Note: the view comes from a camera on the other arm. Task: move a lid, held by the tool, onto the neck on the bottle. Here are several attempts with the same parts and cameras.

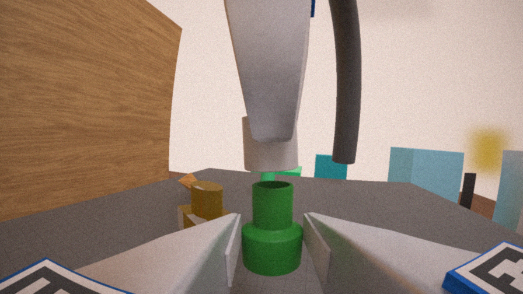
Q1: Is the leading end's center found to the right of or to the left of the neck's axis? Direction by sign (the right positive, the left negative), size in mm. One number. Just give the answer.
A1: -0.7

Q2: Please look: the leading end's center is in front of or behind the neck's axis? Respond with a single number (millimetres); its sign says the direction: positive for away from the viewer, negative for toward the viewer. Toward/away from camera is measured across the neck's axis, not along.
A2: -3.3

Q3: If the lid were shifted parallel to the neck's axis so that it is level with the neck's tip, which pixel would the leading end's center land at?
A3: [271, 186]

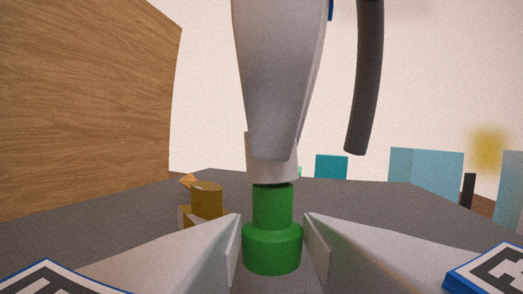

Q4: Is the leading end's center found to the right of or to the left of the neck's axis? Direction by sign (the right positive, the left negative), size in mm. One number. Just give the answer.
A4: 0.0

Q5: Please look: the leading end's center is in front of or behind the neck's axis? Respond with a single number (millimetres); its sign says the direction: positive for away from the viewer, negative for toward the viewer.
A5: 0.0

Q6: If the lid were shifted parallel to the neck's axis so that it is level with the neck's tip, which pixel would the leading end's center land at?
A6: [272, 184]

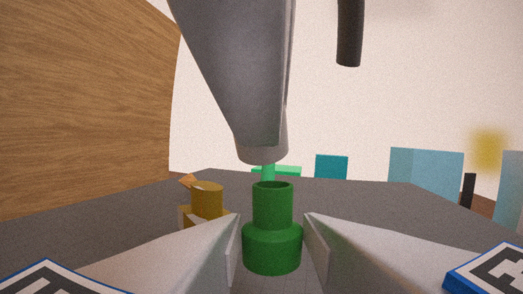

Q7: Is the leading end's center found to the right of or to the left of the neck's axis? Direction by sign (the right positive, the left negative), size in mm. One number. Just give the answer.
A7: -4.3

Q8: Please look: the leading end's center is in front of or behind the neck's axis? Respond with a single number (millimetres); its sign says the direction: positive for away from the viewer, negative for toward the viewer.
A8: 0.9

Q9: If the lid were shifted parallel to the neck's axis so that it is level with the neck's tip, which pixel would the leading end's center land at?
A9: [262, 183]

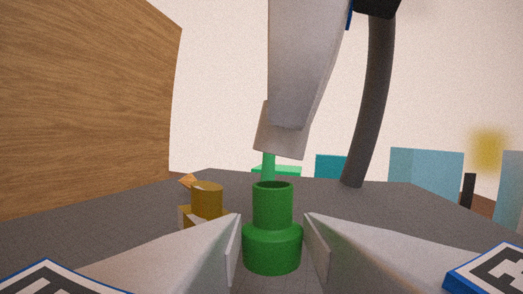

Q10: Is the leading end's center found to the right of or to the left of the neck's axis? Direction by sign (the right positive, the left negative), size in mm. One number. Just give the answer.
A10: 1.9

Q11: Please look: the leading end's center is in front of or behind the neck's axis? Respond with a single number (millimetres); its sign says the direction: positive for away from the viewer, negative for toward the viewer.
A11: 0.6

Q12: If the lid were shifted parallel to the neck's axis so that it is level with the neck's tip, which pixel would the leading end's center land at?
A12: [277, 184]

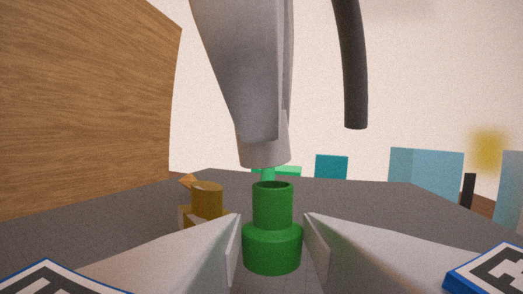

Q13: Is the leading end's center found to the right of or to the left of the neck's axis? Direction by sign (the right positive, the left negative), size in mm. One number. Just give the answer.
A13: -3.1

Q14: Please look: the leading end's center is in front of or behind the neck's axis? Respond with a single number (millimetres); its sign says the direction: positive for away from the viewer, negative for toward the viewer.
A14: 0.6

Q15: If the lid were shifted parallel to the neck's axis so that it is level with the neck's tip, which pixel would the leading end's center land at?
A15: [265, 184]

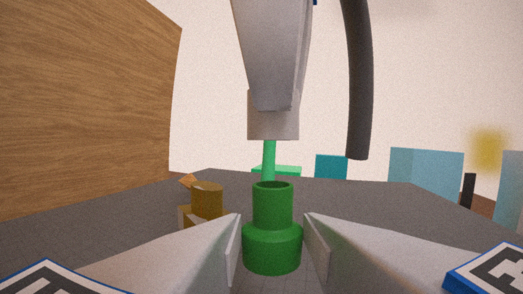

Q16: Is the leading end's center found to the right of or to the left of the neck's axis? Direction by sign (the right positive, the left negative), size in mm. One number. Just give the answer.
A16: 0.0

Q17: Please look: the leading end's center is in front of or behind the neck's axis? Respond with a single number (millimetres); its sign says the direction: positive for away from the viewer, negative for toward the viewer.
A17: 0.0

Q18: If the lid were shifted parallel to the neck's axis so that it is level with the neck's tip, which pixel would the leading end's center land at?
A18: [272, 184]

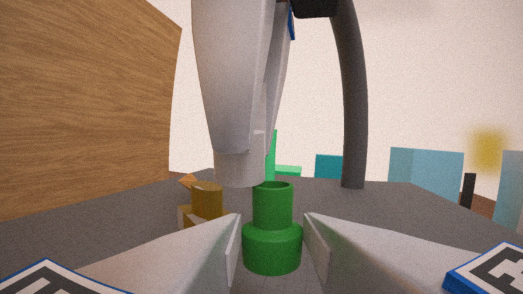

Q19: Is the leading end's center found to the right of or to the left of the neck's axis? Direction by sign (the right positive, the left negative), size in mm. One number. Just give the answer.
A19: -14.2

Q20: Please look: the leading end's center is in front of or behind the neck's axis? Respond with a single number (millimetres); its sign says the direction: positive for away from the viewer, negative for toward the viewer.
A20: 2.7

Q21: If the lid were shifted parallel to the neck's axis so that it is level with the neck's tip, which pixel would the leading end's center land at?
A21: [240, 183]

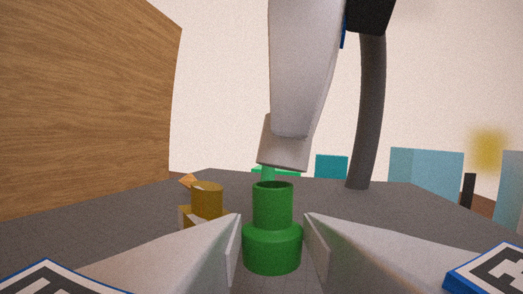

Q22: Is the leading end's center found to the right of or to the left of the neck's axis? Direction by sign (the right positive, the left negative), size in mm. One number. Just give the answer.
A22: 3.4

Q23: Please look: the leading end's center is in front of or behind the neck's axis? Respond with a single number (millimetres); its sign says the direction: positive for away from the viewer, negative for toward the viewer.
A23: -0.6

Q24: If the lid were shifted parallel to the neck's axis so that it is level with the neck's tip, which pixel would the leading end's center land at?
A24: [280, 184]
